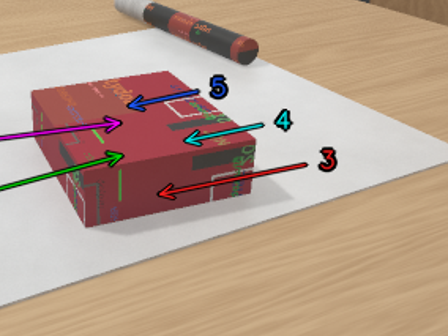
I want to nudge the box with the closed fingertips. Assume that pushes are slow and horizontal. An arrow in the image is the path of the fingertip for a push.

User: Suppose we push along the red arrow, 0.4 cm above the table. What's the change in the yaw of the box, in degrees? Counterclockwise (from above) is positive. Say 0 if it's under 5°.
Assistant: -44
